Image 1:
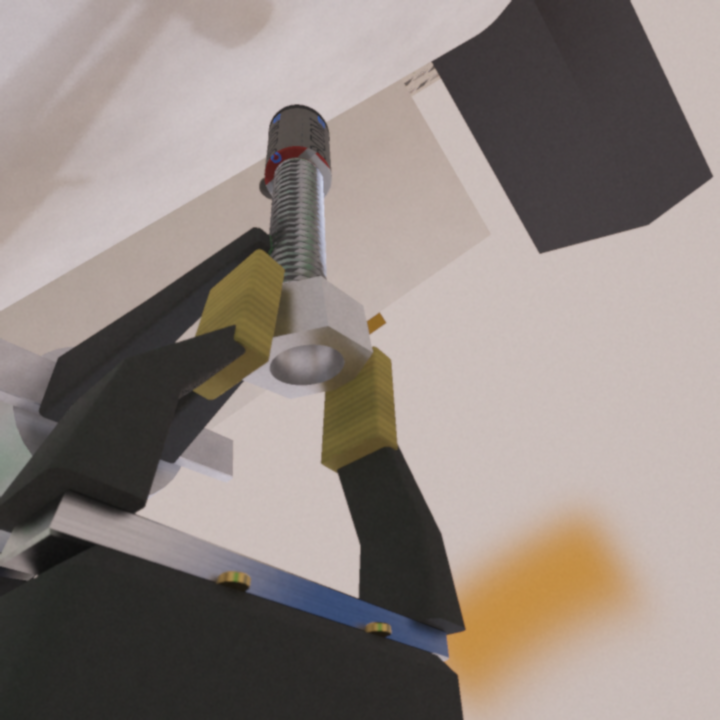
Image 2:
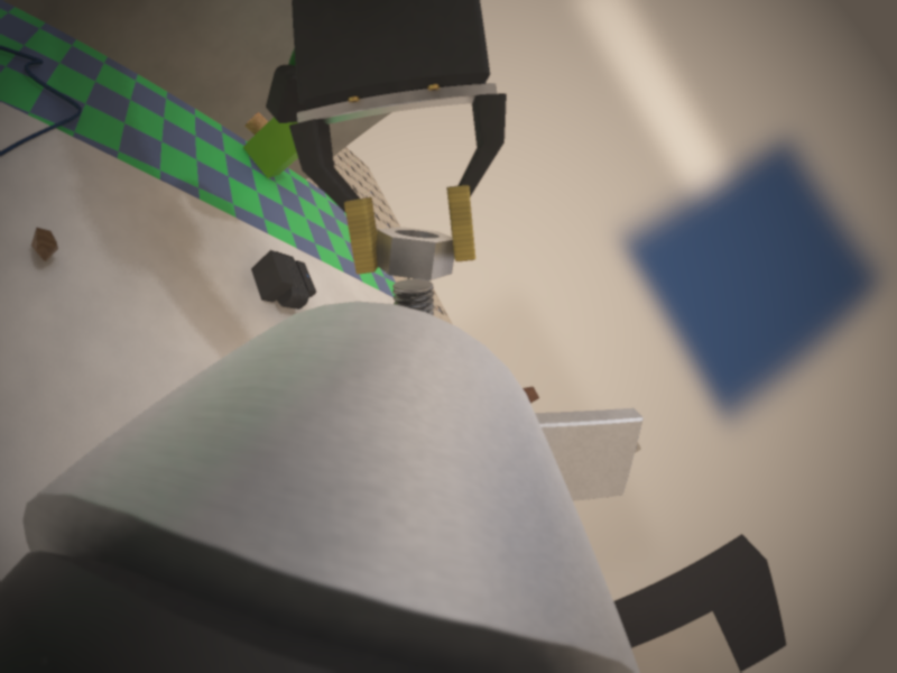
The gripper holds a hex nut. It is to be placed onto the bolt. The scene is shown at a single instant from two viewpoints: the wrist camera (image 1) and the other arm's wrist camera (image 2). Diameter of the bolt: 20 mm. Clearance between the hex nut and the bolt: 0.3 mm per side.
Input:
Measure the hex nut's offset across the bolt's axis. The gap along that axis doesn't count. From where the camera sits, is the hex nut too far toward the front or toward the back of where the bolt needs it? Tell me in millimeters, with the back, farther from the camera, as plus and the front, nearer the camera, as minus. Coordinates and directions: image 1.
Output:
-1.9 mm

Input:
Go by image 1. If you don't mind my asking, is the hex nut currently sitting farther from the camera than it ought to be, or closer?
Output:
closer

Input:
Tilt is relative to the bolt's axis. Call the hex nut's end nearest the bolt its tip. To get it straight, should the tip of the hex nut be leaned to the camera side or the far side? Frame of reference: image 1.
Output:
Lean it 5.8° to the far side.

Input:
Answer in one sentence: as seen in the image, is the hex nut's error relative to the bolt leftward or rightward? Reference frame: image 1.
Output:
Its error is rightward.

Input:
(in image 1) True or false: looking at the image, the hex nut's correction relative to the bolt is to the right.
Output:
False

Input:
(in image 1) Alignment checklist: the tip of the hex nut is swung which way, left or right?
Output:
left

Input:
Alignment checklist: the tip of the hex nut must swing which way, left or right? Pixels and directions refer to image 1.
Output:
right
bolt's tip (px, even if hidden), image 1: [295, 307]
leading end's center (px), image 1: [301, 318]
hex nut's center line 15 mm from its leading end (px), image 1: [306, 360]
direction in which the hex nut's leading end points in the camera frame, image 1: [-0.15, -0.83, 0.53]
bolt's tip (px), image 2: [412, 284]
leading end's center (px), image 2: [412, 269]
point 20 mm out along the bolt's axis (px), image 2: [411, 241]
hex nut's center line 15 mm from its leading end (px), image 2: [416, 238]
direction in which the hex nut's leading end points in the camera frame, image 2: [-0.14, 0.90, 0.41]
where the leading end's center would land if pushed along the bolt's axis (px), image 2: [413, 282]
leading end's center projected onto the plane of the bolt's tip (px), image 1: [302, 302]

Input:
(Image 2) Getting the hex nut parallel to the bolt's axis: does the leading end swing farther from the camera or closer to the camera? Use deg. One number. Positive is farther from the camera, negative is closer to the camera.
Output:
-1.0
